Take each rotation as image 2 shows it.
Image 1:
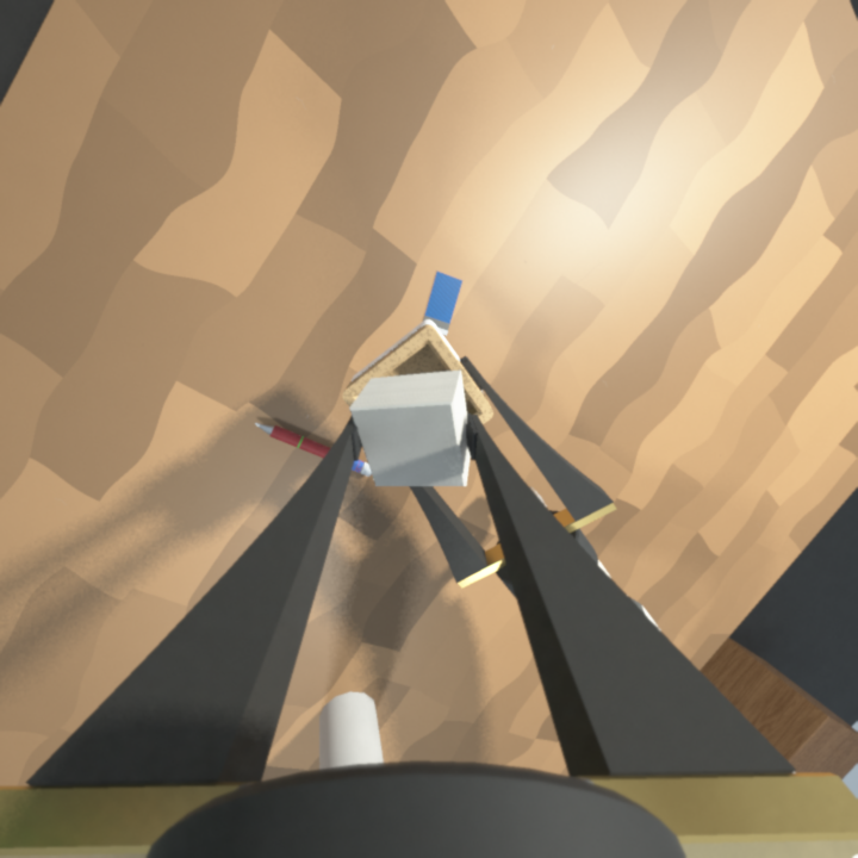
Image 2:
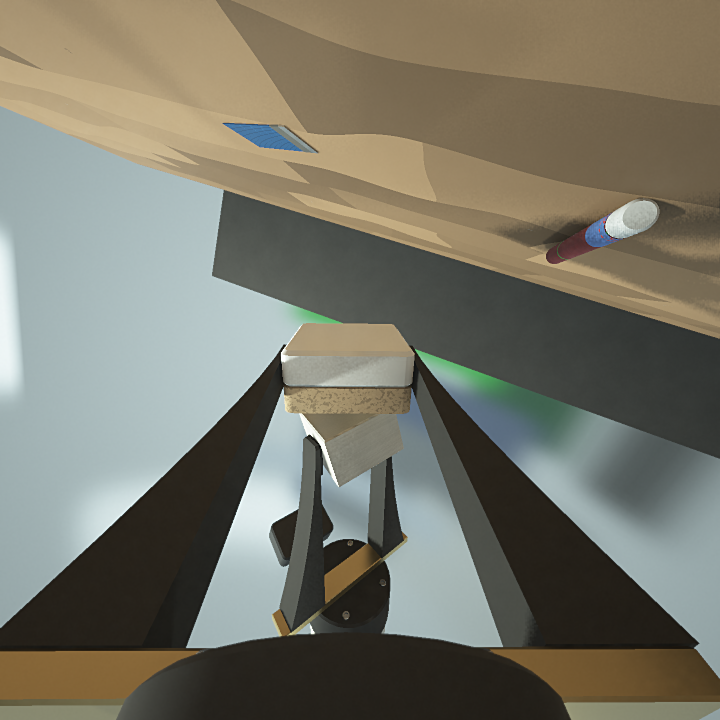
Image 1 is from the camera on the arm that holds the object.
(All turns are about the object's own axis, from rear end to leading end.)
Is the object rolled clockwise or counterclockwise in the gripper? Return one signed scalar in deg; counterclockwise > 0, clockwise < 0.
-11

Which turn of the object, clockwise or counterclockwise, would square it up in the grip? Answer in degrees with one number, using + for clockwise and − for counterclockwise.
-11
